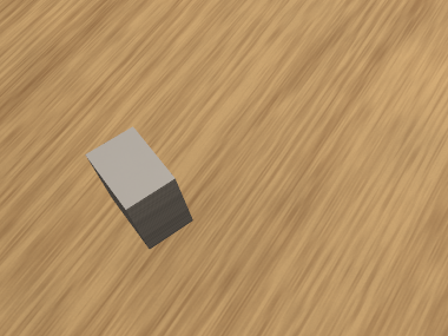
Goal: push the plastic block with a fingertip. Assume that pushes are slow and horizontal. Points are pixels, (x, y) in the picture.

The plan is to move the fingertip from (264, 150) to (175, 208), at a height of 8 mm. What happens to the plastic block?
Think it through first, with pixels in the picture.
In the picture, it goes mostly left.
The center of mass is at (141, 188). Projected to the push's height, it's at (147, 200).
The push's line passes below the center of mass.
Pushing left, below the center of mass, turns it clockwise.
Answer: It slides, and turns clockwise by about 25° (seen from above).
